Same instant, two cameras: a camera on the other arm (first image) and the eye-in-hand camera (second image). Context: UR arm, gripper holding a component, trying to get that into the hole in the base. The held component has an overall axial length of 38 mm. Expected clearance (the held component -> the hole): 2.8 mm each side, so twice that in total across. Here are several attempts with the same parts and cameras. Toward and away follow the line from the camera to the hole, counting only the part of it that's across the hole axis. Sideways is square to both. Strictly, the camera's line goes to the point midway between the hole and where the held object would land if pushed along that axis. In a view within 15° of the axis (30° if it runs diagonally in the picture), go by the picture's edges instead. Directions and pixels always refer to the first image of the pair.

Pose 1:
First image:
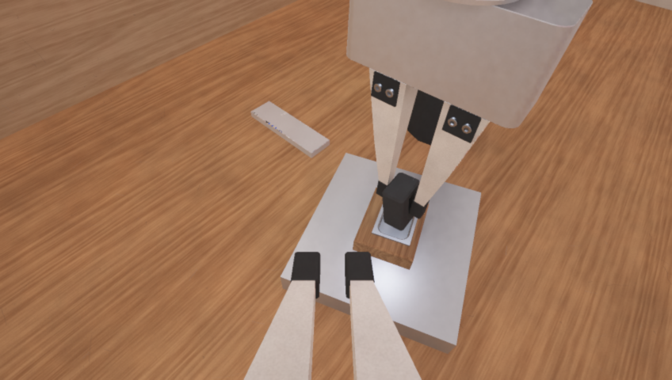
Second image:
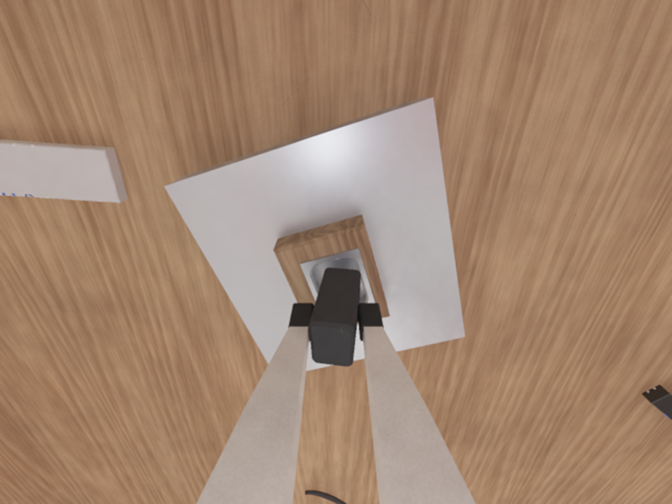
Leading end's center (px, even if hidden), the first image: (400, 216)

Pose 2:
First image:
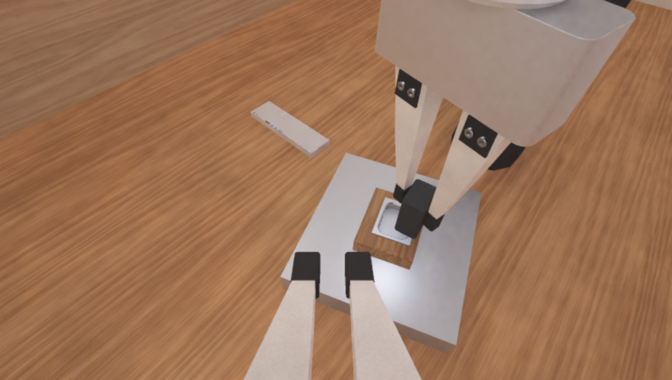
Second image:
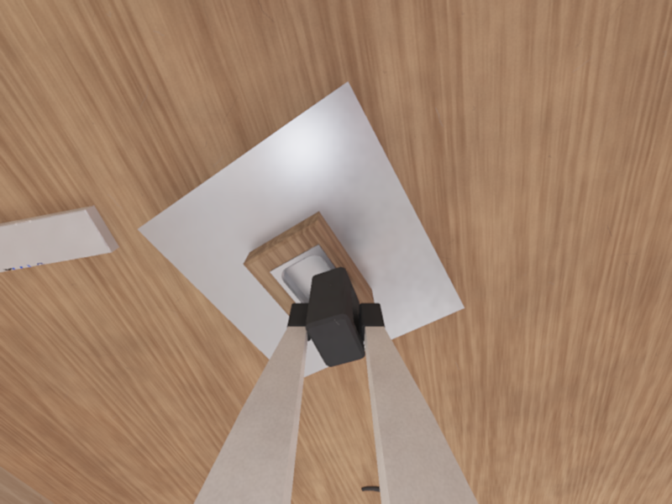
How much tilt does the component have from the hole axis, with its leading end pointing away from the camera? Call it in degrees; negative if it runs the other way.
0
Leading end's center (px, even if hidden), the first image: (410, 223)

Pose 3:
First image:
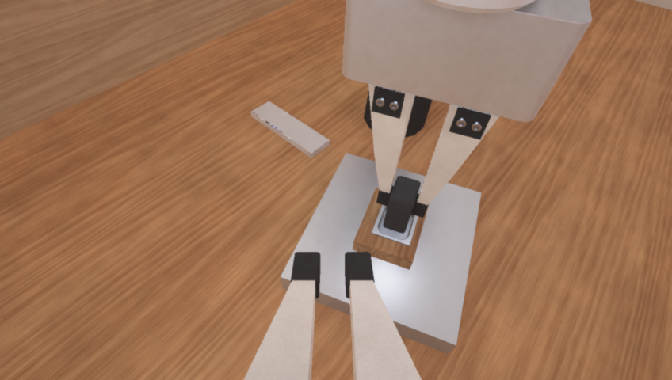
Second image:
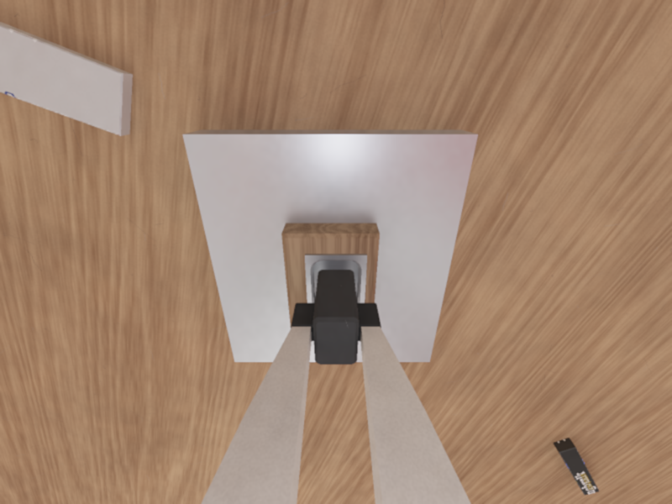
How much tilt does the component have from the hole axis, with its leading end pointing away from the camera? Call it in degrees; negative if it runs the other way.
0
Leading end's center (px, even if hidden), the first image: (397, 218)

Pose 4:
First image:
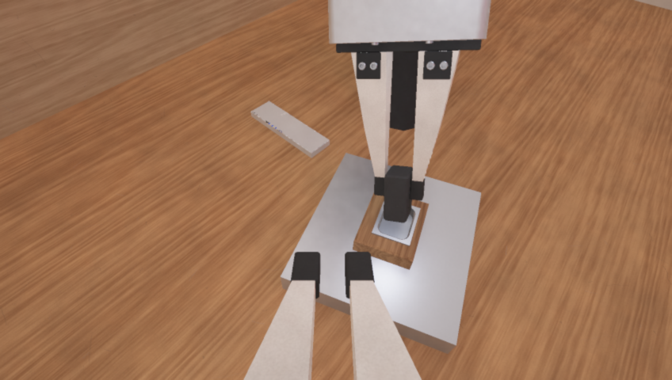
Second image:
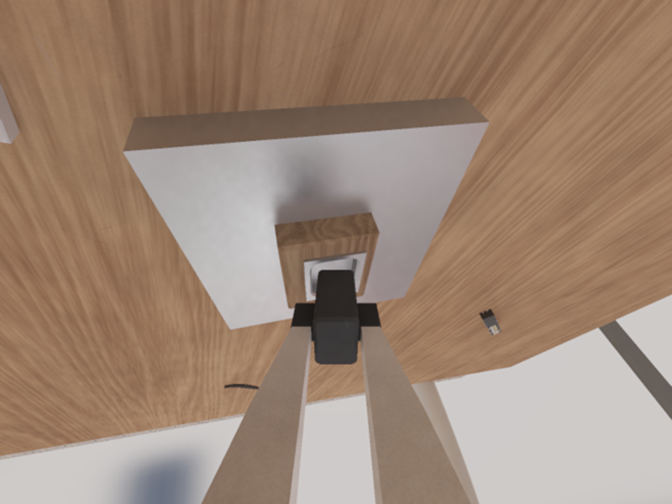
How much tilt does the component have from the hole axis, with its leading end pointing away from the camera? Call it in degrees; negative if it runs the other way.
-26
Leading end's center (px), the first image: (397, 215)

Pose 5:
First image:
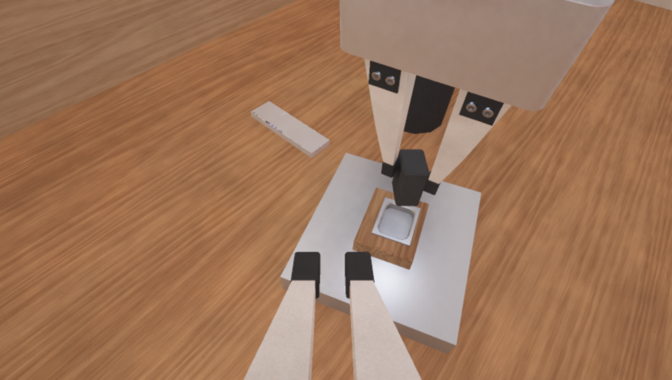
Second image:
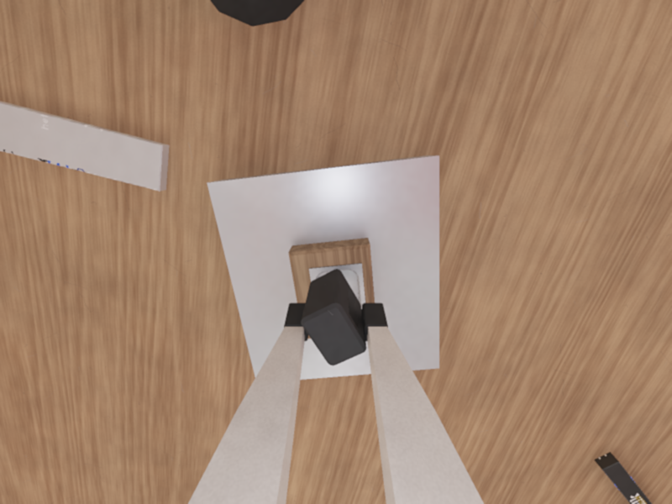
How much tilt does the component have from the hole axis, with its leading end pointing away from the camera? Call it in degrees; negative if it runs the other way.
0
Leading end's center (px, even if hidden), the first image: (404, 194)

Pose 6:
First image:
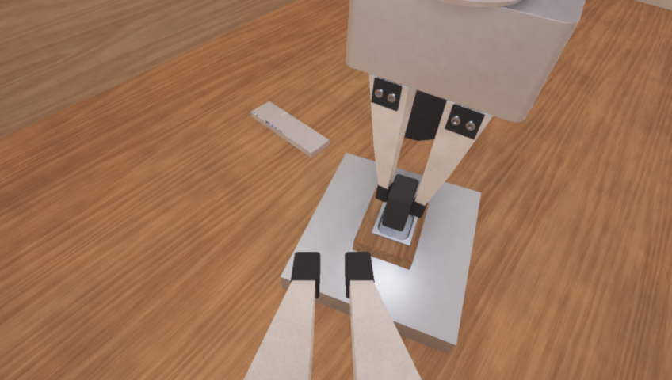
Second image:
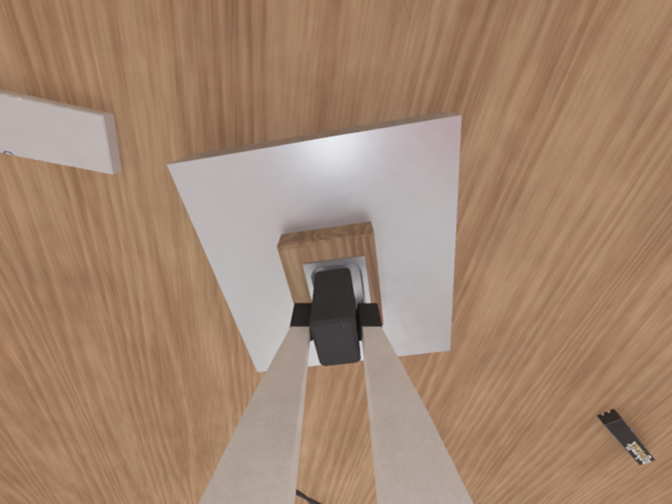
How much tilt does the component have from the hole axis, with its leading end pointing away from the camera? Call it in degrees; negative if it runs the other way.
0
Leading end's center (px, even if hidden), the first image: (395, 217)
